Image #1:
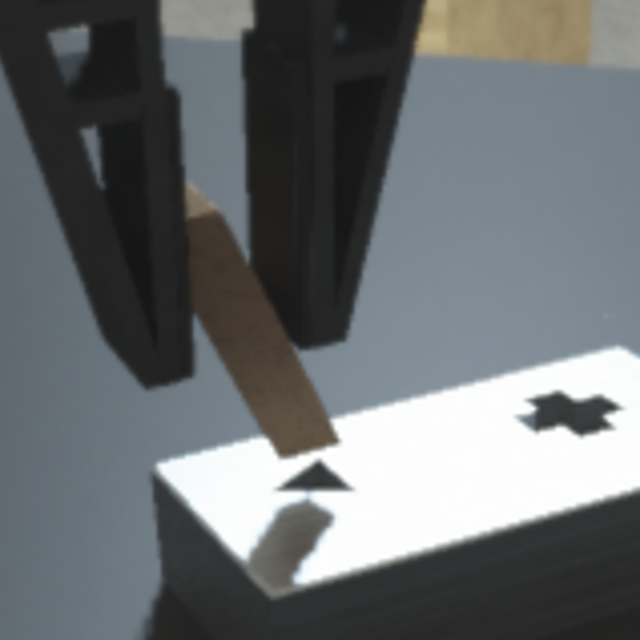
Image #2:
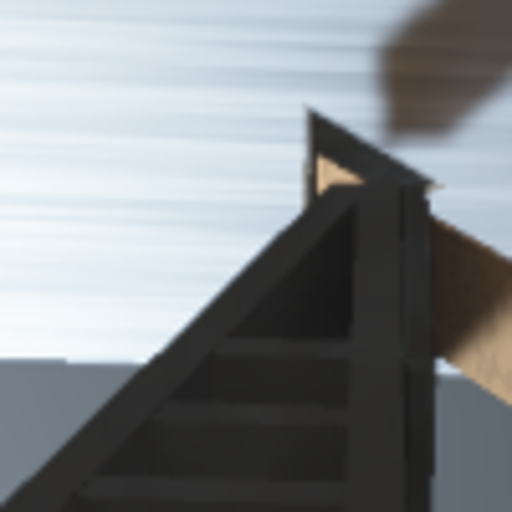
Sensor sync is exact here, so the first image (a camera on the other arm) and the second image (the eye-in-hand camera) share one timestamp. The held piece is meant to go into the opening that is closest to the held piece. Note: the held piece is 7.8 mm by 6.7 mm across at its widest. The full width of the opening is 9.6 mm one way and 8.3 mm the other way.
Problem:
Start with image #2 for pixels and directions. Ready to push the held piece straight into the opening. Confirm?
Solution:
Not yet. Tilt the held piece's tail end 24° left and 9° away from the camera, pivoting on its tip. Then slide it straight in.
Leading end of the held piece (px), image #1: (312, 441)
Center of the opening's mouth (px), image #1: (315, 480)
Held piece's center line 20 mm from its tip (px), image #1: (243, 314)
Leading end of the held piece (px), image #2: (349, 212)
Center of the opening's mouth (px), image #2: (351, 182)
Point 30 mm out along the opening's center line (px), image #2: (337, 390)
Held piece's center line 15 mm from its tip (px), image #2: (453, 273)
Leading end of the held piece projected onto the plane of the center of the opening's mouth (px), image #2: (351, 182)
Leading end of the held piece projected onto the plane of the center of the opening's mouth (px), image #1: (314, 480)
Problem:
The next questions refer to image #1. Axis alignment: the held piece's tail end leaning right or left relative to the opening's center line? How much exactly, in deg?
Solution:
Left, 19°
